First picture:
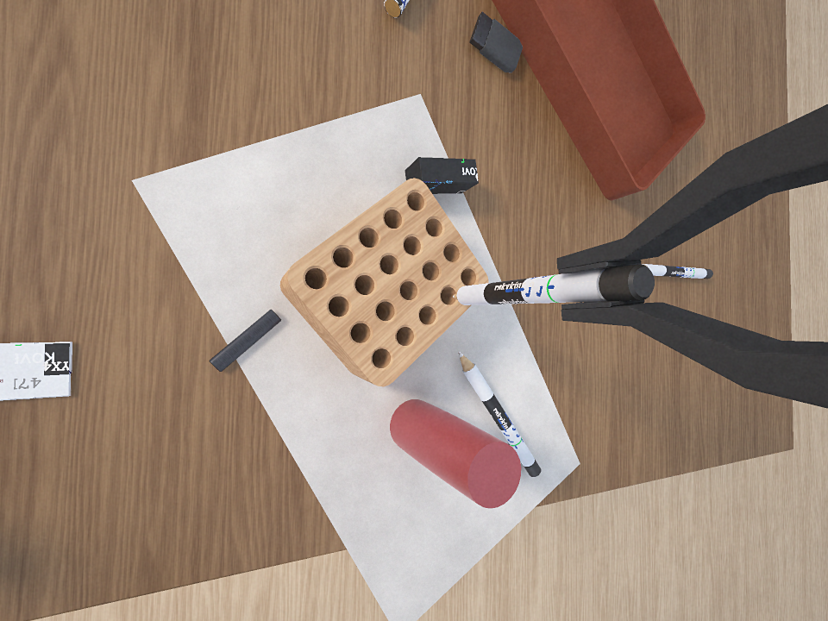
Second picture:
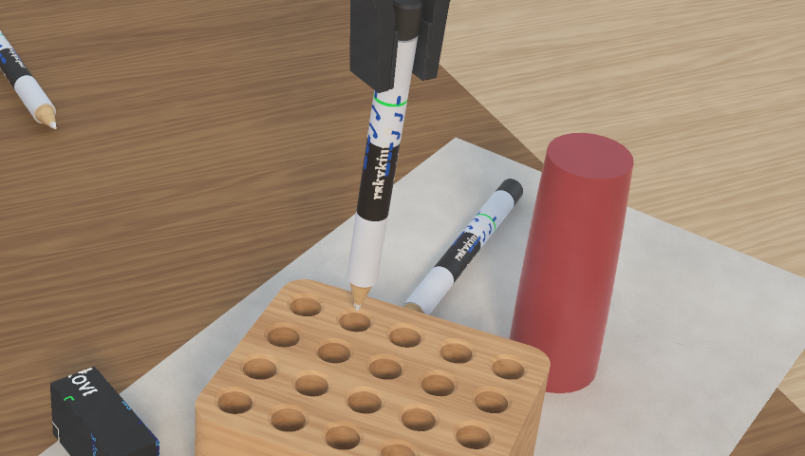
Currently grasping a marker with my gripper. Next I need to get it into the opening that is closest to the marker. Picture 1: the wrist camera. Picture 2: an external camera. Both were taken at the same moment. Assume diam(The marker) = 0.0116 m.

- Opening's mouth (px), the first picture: (449, 295)
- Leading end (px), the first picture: (453, 296)
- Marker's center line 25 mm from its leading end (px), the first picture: (473, 295)
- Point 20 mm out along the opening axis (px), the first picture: (466, 293)
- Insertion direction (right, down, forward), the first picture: [-0.41, 0.03, 0.91]
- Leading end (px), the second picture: (357, 309)
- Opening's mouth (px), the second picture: (355, 319)
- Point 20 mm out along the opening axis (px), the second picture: (358, 277)
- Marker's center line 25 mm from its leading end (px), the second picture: (365, 257)
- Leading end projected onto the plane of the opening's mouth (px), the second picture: (356, 318)
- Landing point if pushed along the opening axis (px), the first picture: (450, 296)

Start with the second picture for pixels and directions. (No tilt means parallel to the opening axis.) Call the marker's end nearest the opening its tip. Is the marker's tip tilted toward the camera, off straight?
No.

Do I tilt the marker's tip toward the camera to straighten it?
Yes.

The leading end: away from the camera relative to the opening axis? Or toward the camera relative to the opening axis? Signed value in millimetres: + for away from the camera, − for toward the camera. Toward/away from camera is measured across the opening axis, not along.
1

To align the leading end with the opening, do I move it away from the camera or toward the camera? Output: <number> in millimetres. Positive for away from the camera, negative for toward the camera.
-1

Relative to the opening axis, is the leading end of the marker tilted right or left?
Left

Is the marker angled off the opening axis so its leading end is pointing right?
No

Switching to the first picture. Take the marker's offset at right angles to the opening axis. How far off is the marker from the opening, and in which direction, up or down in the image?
1 mm down

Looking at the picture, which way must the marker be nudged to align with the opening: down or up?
Up
